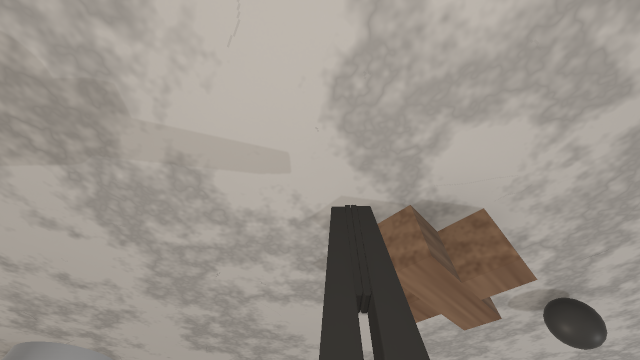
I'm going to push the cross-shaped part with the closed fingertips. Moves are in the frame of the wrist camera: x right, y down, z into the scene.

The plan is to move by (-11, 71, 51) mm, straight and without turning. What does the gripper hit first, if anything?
Nothing

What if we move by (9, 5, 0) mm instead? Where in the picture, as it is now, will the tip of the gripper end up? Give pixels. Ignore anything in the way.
(373, 226)

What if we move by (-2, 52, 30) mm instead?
(339, 312)

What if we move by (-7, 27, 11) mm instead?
(330, 276)

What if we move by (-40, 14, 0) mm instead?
(243, 251)

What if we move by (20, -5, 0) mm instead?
(402, 200)

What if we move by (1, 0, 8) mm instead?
(350, 210)

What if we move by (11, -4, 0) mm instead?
(380, 204)
